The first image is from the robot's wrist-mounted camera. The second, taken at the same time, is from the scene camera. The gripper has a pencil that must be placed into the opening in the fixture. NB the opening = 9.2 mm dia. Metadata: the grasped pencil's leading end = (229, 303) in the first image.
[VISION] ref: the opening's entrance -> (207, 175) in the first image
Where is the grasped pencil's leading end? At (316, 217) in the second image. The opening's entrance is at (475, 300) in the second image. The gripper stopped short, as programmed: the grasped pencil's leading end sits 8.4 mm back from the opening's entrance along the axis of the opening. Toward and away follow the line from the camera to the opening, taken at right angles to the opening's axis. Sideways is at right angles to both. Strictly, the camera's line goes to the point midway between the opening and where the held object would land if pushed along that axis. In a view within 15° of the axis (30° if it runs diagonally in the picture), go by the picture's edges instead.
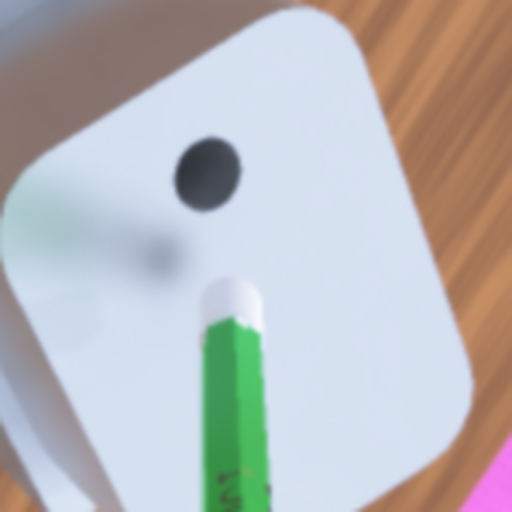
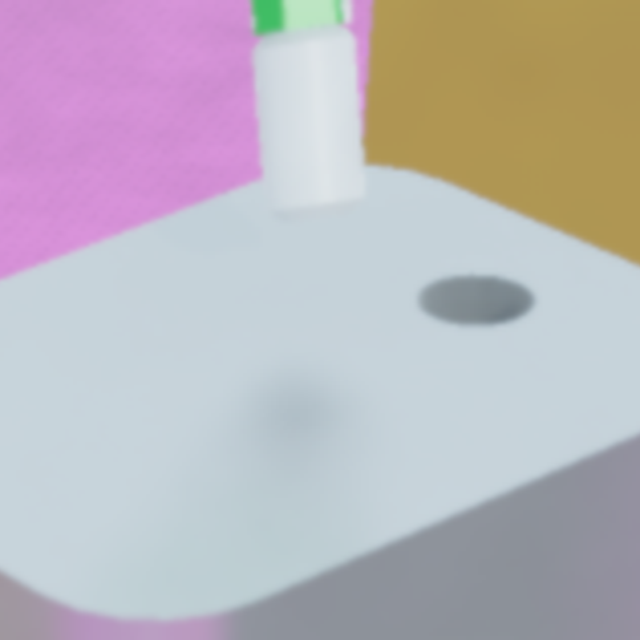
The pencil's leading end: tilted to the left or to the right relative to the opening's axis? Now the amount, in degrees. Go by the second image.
9.1 degrees right
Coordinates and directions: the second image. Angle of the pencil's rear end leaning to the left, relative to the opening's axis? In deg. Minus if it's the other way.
+9.1
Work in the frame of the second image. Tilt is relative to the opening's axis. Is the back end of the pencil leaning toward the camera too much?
No
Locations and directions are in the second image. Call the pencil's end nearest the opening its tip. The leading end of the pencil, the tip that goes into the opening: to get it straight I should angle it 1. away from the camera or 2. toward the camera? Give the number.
1
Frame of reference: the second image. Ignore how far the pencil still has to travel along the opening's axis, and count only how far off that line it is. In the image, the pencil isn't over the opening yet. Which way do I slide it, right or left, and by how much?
Right, 13 mm
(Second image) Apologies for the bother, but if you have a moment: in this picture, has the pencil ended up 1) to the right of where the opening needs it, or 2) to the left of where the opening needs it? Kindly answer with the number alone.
2
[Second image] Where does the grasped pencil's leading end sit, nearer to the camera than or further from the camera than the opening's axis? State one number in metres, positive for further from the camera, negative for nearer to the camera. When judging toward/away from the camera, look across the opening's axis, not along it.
-0.004
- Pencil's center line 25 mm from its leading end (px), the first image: (232, 383)
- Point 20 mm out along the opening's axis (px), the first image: (281, 222)
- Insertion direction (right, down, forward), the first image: [-0.39, -0.48, 0.78]
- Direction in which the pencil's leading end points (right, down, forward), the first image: [0.03, -0.53, 0.85]
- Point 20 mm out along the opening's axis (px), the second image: (500, 51)
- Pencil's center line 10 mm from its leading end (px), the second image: (305, 81)
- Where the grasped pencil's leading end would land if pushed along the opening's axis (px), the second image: (309, 319)
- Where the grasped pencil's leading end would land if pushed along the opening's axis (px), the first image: (200, 281)
